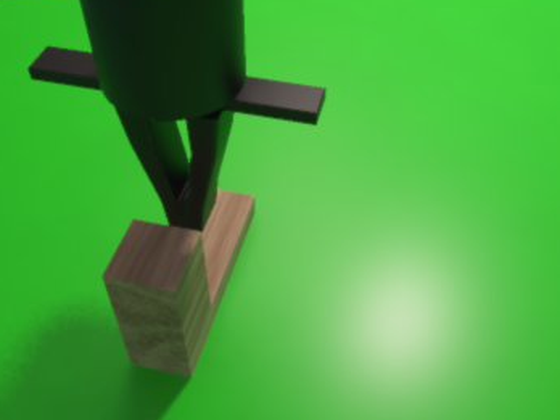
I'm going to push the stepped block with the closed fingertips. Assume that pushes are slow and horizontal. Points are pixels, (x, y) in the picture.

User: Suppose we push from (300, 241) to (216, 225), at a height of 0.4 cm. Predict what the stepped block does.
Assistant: It slides, and turns counterclockwise by about 20° (seen from above).

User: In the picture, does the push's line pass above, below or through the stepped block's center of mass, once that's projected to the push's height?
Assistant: Above it

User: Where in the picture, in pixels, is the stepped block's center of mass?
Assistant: (179, 282)
